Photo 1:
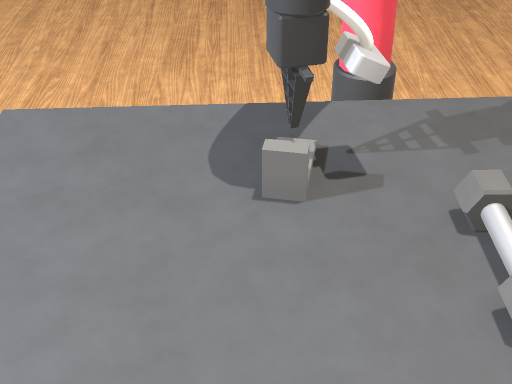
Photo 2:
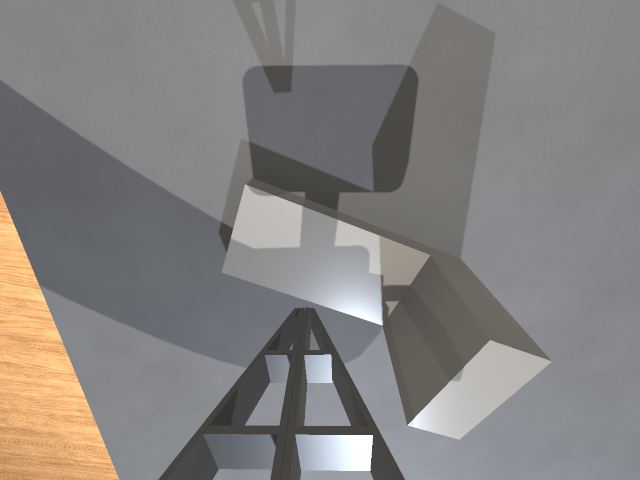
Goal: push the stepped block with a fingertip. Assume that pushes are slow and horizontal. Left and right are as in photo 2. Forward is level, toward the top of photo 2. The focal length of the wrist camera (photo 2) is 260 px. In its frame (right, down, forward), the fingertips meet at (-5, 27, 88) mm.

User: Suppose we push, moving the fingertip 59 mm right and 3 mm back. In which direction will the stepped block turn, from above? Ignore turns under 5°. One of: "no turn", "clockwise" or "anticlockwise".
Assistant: clockwise
